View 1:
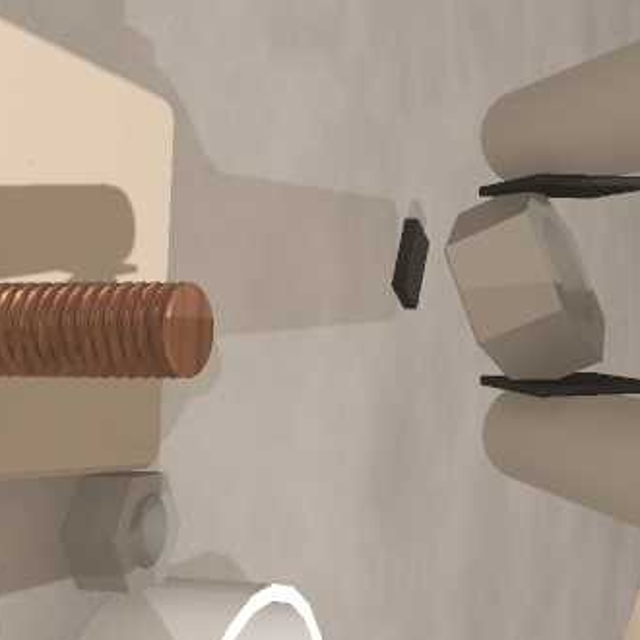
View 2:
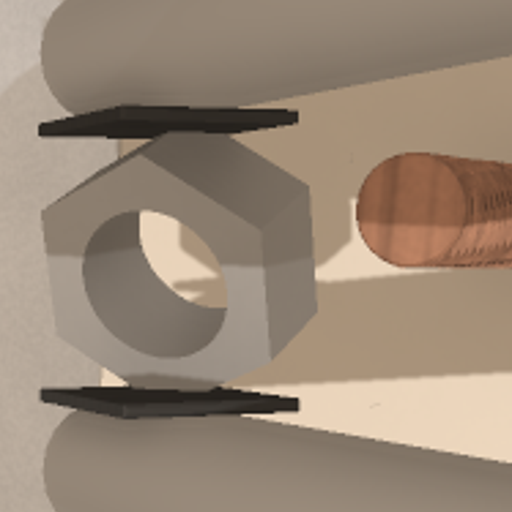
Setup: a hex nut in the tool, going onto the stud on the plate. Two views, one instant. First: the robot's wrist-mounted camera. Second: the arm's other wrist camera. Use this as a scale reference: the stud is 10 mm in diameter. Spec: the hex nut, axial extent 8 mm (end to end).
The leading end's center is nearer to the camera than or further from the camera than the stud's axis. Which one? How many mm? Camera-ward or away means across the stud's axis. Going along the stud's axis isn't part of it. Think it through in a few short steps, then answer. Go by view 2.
View 2: leading end at (207, 238), stud at (408, 210)
View 1: leading end at (487, 303), stud at (192, 330)
Let g be the gap along the axis, d the offset away from view 2's camera, and s the offset downward in view 2
s ≈ 2.7 mm
In view 2 it looks 13.6 mm out along the axis: 0.37 g + 0.93 d - 0.02 s = 13.6
In view 1 it looks 27.4 mm out along the axis: 0.88 g + 0.48 d + 0.01 s = 27.4
Solving: g = 29.5 mm, d = 2.9 mm
Answer: Further, 2.9 mm

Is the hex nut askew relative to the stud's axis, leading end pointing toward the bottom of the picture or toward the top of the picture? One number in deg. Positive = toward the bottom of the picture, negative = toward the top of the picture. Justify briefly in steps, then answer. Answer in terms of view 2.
Leading end at (207, 238)
10 mm back along its center line: (143, 294)
If it were straight, that would be at (133, 237)
The difference has a component of 56.7 px toward the bottom of the picture
At about 15.24 px/mm, that's 56.7 / 15.24 = 3.7 mm
Its tail end leans asin(3.7 / 10) = 22° that way, so its leading end points toward the top of the picture
Answer: -22

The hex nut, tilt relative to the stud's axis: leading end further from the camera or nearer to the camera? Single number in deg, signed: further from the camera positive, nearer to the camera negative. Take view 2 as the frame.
3
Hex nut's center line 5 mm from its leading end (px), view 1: (534, 283)
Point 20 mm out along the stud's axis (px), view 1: (381, 331)
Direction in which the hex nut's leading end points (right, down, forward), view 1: [-0.88, 0.37, 0.28]
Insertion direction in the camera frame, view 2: [0.56, -0.02, 0.83]
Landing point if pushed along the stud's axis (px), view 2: (376, 241)
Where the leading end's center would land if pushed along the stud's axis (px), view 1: (205, 303)

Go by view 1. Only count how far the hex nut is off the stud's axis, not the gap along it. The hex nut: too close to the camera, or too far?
Too far

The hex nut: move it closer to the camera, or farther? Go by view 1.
Closer

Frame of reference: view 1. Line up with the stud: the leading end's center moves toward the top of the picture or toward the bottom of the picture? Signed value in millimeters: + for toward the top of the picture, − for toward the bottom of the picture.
-2.7

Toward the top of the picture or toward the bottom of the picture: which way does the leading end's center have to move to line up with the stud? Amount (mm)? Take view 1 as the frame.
Down, 2.7 mm
